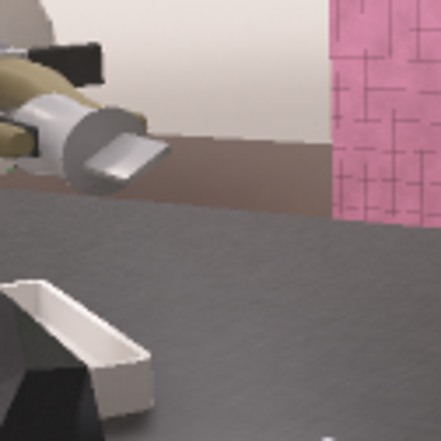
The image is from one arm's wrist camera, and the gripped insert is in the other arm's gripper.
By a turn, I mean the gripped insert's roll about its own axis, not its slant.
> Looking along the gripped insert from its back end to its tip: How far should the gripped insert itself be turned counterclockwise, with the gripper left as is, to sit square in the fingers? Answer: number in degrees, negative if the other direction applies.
30

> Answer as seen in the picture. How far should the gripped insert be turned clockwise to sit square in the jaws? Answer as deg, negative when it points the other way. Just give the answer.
30
